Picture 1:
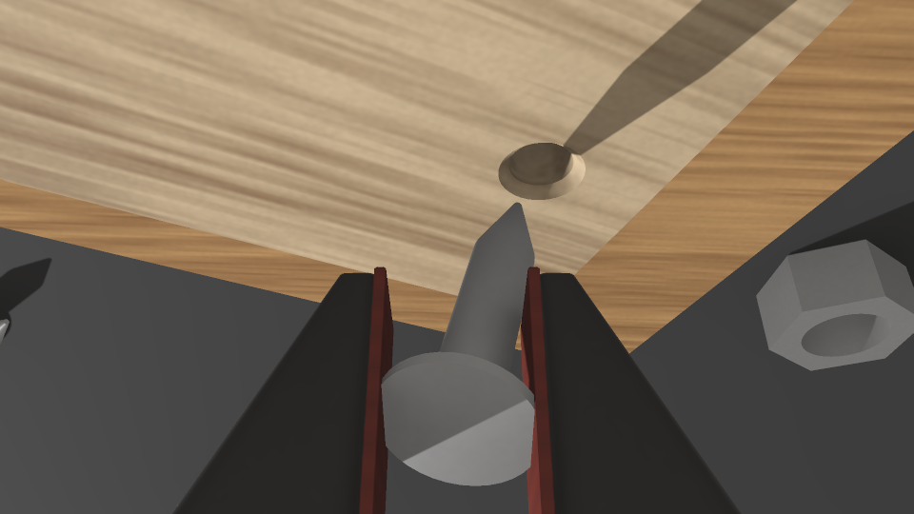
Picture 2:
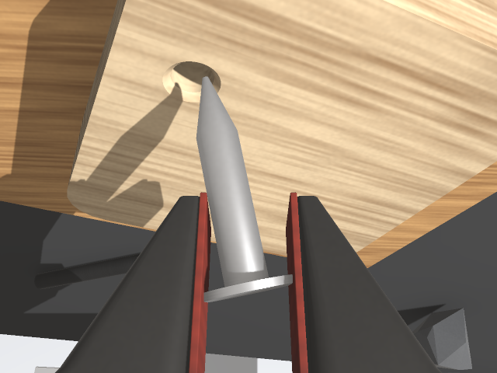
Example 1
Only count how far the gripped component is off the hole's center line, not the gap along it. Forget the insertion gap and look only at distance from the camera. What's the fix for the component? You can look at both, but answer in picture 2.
Move it away from the camera.

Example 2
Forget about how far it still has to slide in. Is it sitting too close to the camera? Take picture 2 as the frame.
Yes

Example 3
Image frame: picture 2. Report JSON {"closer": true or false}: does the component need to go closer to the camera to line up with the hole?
{"closer": false}

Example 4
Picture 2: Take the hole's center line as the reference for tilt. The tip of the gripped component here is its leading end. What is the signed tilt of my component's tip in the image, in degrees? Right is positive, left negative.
-14°

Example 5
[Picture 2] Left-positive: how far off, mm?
-1.8 mm

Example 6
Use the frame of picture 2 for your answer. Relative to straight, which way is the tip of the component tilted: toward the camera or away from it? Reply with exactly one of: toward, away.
toward

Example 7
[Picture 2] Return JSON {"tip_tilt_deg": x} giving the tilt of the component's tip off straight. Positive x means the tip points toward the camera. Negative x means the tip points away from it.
{"tip_tilt_deg": 17}

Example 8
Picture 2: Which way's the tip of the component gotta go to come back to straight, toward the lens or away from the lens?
Away
